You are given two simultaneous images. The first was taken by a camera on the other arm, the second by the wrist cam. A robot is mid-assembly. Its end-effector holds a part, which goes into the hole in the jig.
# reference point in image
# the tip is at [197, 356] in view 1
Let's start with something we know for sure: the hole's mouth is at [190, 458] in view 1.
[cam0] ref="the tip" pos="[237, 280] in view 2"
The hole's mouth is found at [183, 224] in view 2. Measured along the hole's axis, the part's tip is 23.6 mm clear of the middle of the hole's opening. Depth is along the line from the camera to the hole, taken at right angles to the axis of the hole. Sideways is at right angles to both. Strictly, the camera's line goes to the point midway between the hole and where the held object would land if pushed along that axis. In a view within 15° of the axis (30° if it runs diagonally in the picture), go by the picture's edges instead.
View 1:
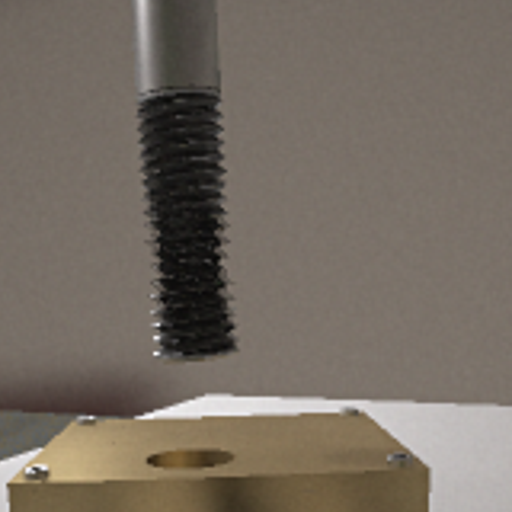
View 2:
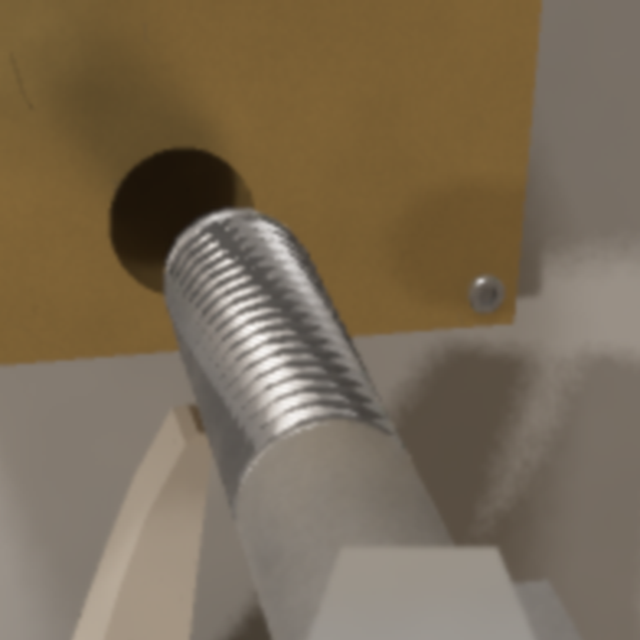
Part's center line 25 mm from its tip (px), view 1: [188, 246]
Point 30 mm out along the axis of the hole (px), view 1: [185, 328]
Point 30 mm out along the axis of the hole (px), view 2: [228, 301]
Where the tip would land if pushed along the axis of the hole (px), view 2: [200, 221]
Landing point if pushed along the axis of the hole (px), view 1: [201, 457]
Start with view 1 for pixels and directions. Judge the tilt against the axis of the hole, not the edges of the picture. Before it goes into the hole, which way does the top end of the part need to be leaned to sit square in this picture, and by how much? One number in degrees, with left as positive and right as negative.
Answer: -3.5°
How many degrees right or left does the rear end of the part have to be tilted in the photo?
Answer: 3.5° right.
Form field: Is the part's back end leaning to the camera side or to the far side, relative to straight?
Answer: The back end leans 1.8° to the camera side.
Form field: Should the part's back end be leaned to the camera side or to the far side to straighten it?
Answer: The back end should be leaned 1.8° to the far side.
